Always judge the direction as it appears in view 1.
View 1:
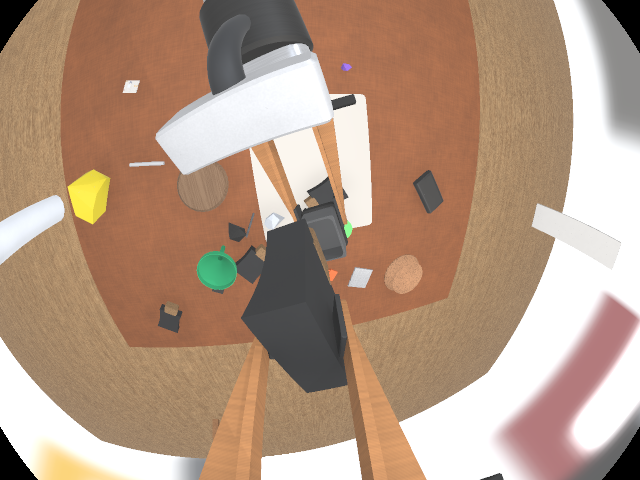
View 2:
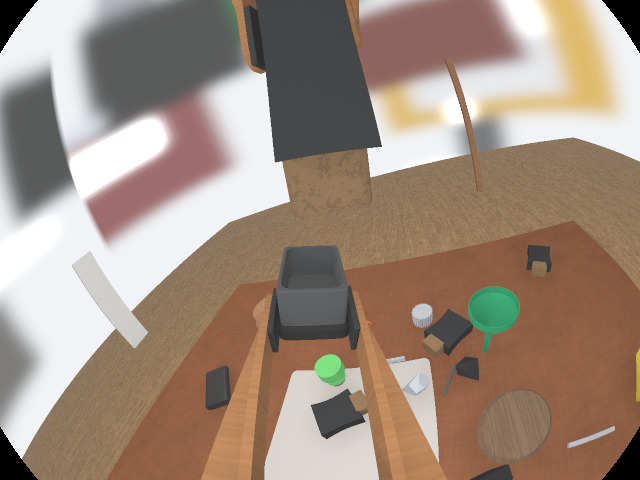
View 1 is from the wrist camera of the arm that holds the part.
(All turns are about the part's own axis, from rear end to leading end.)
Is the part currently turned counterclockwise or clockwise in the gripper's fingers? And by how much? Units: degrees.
20° counterclockwise
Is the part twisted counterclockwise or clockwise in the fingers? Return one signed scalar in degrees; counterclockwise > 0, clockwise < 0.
20
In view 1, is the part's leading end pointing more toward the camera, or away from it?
away
